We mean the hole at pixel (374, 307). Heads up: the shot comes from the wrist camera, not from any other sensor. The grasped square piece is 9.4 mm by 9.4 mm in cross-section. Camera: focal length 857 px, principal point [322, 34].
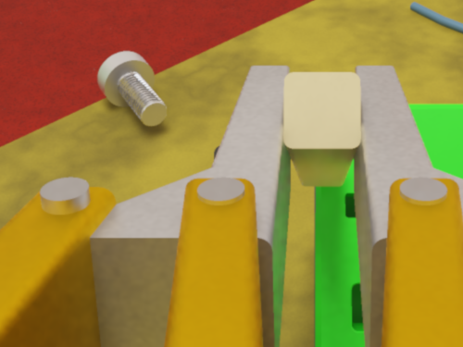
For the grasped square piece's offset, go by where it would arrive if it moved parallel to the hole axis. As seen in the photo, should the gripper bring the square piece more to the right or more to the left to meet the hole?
It should bring it more to the right.
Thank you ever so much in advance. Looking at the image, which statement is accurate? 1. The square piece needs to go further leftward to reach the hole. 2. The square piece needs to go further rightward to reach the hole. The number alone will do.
2
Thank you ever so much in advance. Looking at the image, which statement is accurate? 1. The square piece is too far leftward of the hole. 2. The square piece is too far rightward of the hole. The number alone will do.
1
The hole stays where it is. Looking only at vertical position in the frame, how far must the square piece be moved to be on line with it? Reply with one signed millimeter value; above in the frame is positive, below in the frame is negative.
-30 mm
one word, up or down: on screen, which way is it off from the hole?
up
